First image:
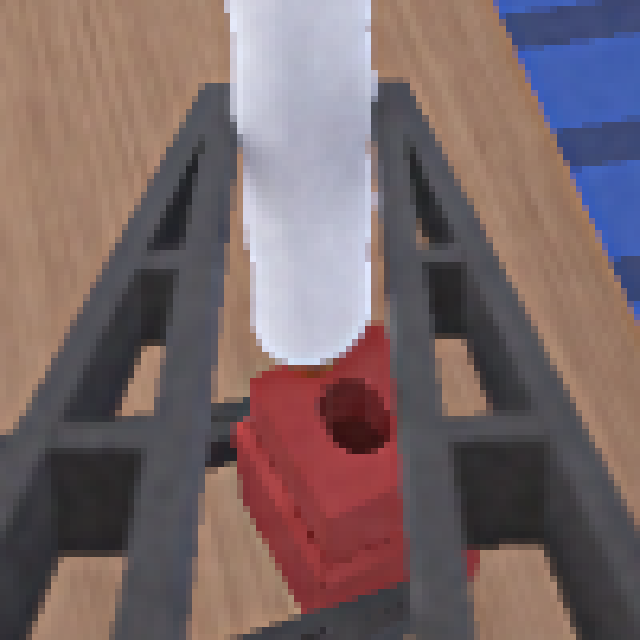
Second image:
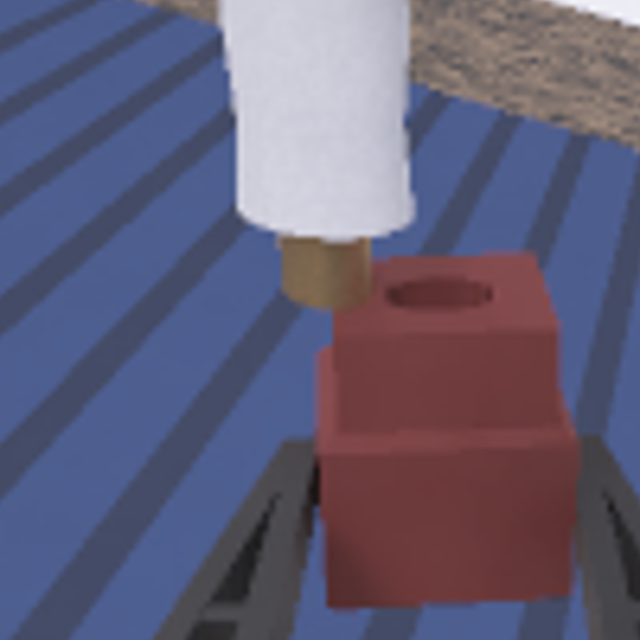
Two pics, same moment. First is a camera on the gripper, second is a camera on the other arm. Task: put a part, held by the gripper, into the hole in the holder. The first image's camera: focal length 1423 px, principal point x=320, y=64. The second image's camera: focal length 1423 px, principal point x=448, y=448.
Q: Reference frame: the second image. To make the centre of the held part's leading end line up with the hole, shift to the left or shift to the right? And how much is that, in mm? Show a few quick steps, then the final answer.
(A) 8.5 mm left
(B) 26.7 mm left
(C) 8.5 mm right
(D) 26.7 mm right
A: Tip at x=327, y=294, hole at x=439, y=292
Gap along the axis ≈ 0.1 mm
Pushed straight in, it lands at x=327, y=295
Its miss has a component of 111.7 px to the left
Scale that way ≈ 13.08 px/mm
Offset = 111.7 / 13.08 = 8.5 mm
Answer: C
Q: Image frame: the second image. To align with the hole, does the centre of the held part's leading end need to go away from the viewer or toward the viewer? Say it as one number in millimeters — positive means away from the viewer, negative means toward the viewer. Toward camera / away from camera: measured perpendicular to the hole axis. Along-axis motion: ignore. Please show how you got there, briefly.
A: The second image: tip at x=327, y=294, hole at x=439, y=292
The first image: tip at x=314, y=346, hole at x=355, y=414
Let g be the gap along the axis, d the offset away from the second image's camera, and s the offset to the right in the second image
s ≈ -8.5 mm
In the second image it looks -0.1 mm out along the axis: 0.91 g + 0.41 d + 0.02 s = -0.1
In the first image it looks -4.0 mm across the axis (right is positive): 0.9 d + 0.44 s = -4.0
Solving: g = 0.2 mm, d = -0.3 mm
Answer: +0.3
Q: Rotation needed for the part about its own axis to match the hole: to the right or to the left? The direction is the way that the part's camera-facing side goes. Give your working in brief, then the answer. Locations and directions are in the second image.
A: Across its tip, its midline runs from x=292, y=282 to x=364, y=305
Matched to the hole, that would run from x=279, y=295 to x=375, y=292
So it's rolled about 42° to the left
Answer: Right
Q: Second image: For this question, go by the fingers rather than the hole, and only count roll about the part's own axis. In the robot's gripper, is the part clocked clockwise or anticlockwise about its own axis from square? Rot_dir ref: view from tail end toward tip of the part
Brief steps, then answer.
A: Across its tip, its midline runs from x=292, y=282 to x=364, y=305
Square in the fingers, that would run from x=285, y=286 to x=371, y=301
So it's rolled about 15° clockwise
Answer: Clockwise
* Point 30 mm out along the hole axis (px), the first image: x=354, y=201
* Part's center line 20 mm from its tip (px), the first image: x=309, y=210
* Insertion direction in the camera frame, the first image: [0.02, 0.73, 0.68]
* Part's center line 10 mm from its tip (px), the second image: x=321, y=167
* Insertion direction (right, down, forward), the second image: [0.00, 0.86, 0.50]
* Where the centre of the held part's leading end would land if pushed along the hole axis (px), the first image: x=314, y=347
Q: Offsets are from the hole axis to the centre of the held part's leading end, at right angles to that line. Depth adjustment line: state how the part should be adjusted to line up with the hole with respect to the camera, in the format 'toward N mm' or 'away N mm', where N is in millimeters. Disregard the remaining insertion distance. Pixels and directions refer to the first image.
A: toward 7.7 mm
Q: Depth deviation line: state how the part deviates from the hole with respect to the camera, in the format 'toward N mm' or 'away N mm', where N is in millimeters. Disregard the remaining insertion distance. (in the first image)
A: away 7.7 mm
